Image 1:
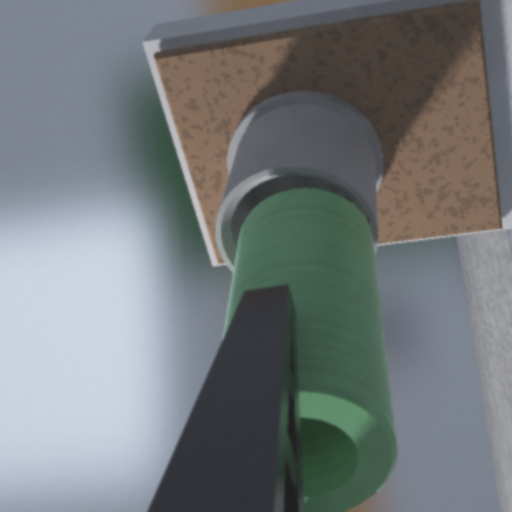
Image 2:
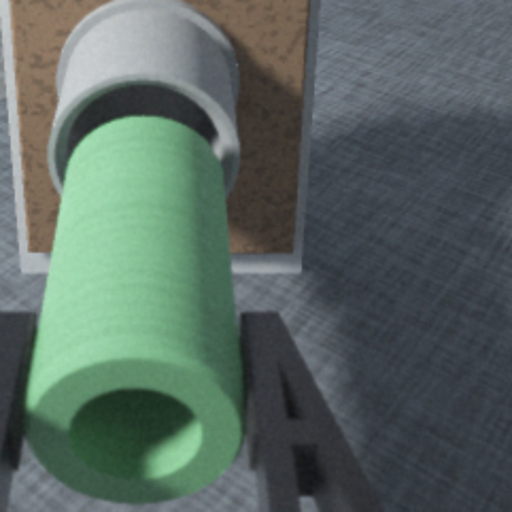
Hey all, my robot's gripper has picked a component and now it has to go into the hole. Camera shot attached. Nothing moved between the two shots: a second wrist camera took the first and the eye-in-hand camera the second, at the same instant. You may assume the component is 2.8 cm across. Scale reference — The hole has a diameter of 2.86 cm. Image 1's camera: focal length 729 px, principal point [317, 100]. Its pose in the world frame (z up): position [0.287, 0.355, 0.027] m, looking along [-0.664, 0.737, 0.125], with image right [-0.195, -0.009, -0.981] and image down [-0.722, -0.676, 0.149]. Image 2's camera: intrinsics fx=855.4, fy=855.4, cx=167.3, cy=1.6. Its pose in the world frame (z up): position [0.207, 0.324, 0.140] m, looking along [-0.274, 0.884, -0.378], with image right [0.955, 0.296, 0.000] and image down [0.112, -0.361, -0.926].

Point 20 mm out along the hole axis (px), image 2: [140, 228]
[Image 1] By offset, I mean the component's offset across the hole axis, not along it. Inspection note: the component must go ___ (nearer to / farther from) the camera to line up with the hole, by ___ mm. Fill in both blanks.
Farther from, 0.9 mm
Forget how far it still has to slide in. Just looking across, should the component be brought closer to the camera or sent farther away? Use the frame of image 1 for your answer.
farther away
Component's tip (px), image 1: [306, 245]
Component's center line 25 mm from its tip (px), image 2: [140, 284]
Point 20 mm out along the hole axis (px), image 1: [288, 301]
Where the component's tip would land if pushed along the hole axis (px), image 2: [145, 170]
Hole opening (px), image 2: [143, 159]
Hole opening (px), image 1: [296, 237]
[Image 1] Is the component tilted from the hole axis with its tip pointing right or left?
Left
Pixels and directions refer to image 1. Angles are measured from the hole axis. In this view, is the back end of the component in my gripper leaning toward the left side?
No
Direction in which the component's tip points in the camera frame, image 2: [0.00, -0.42, 0.91]
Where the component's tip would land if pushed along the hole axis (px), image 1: [307, 234]
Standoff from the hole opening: 3.9 mm
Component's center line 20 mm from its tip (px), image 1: [304, 311]
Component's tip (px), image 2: [144, 182]
